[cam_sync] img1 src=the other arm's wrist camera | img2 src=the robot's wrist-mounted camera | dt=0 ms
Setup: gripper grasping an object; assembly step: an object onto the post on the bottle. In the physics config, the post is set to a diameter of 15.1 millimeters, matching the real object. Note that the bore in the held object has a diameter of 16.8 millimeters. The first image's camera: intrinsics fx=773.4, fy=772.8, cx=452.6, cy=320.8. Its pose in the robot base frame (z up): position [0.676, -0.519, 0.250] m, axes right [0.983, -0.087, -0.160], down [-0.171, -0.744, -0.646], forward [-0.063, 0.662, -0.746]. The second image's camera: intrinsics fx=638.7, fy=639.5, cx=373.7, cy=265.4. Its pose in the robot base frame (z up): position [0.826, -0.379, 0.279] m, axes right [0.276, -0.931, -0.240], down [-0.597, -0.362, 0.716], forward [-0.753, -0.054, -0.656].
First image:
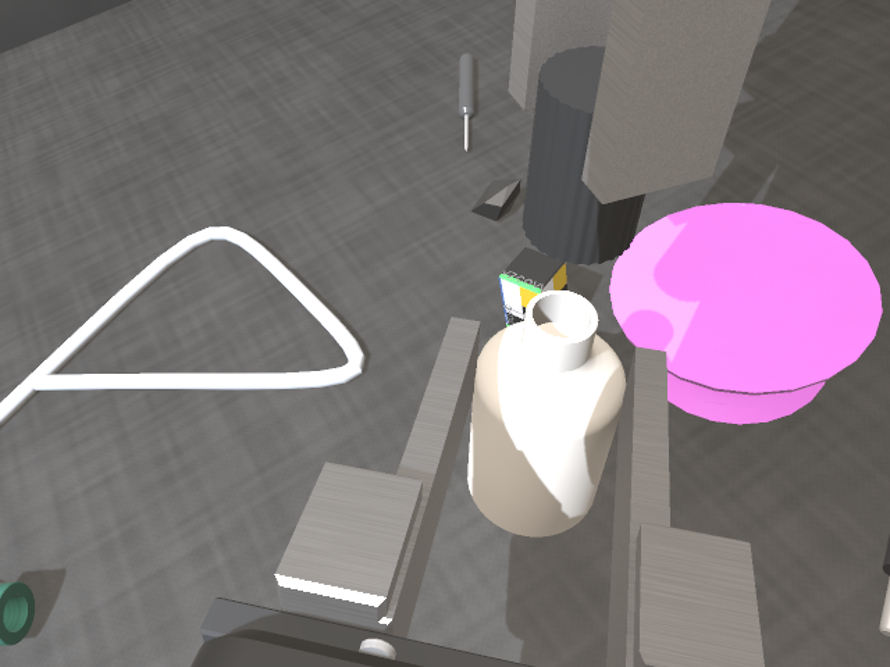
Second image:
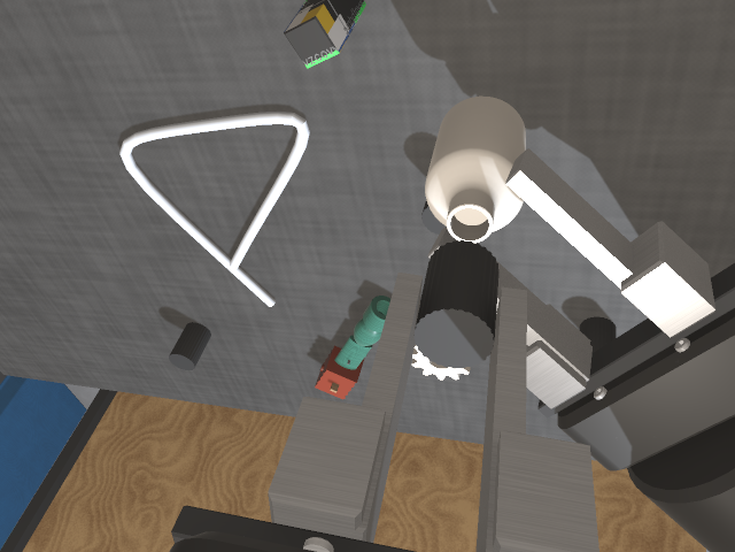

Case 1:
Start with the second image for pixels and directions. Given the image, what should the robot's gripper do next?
It's lined up and straight, so guide it straight on.
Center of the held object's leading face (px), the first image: (578, 226)
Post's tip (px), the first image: (561, 315)
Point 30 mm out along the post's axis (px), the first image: (583, 200)
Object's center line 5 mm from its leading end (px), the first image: (582, 205)
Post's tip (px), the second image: (469, 224)
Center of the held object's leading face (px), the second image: (463, 269)
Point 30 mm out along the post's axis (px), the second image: (461, 281)
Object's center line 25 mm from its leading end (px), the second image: (455, 326)
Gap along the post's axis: 24.0 mm
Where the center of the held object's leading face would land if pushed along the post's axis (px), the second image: (469, 224)
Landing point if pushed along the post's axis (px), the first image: (561, 315)
